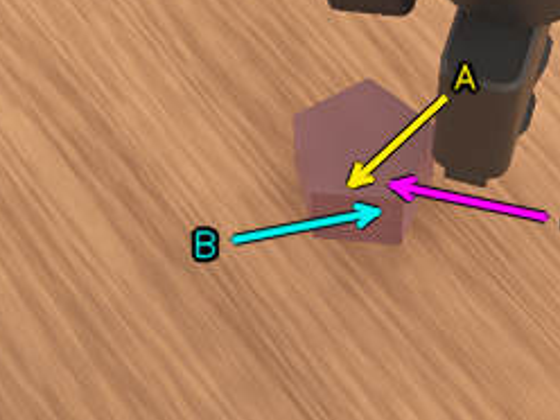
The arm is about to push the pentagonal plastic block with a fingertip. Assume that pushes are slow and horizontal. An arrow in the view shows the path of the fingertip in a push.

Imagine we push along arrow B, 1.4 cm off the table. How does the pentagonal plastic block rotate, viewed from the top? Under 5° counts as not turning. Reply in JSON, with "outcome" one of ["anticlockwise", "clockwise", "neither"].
{"outcome": "anticlockwise"}
